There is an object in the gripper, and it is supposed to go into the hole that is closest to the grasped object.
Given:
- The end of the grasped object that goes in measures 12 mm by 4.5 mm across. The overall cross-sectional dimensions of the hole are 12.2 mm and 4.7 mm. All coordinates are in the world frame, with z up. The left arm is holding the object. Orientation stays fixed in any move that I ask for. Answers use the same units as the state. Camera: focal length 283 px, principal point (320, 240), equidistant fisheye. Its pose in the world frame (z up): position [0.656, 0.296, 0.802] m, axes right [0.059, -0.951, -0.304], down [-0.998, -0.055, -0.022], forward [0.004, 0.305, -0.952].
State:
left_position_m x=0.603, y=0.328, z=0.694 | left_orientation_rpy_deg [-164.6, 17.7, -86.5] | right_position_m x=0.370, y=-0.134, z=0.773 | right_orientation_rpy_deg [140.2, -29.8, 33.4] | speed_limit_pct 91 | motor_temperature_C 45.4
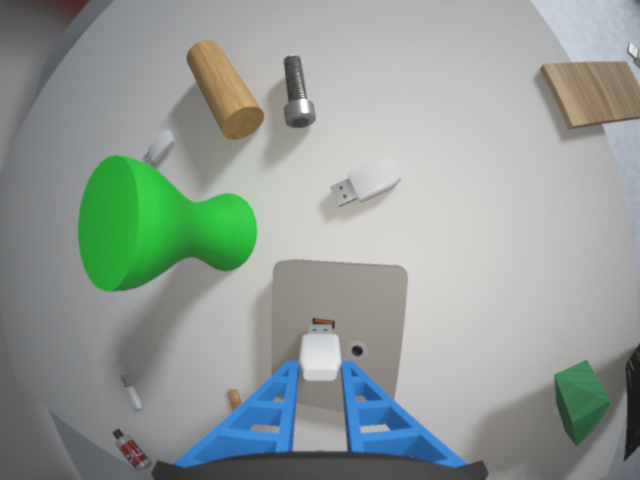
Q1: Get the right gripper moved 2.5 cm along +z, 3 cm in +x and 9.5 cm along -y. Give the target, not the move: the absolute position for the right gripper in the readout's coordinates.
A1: x=0.400, y=-0.229, z=0.798
